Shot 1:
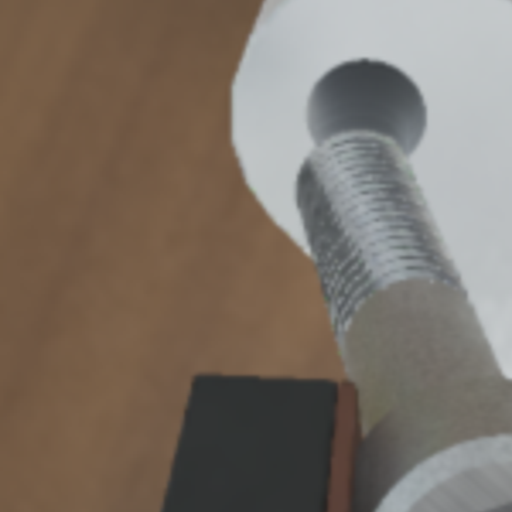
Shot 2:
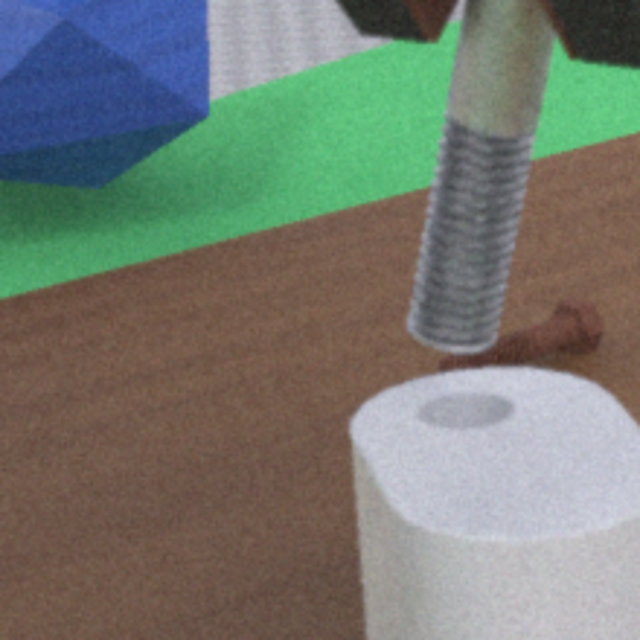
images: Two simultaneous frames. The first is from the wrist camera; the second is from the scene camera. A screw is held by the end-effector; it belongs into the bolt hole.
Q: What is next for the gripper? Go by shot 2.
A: Swing the screw's back end 12 degrees left and 7 degrees farther from the camera, pivoting on its leading end. Move the screw 0.9 mm right and 1.1 mm farther from the camera. Then guide it straight in.
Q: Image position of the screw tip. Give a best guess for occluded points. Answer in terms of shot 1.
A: (353, 183)
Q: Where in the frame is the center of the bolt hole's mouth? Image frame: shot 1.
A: (366, 115)
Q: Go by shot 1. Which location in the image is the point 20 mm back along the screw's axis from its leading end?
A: (409, 335)
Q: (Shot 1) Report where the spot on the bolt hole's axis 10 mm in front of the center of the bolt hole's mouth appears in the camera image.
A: (353, 179)
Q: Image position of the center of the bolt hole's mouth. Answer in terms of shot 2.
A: (466, 410)
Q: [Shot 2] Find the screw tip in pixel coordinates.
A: (451, 333)
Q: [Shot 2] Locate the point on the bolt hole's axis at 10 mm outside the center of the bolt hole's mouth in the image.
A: (459, 304)
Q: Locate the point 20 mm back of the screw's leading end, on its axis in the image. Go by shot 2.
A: (490, 124)
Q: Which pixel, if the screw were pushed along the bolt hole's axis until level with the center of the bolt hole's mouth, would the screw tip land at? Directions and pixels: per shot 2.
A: (456, 415)
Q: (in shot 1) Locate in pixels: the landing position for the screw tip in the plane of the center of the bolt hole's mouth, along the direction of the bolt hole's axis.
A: (363, 134)
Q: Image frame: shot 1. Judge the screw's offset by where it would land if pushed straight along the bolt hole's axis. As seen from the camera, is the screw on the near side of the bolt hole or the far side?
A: far
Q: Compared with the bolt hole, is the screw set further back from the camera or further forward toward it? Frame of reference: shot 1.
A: Further back
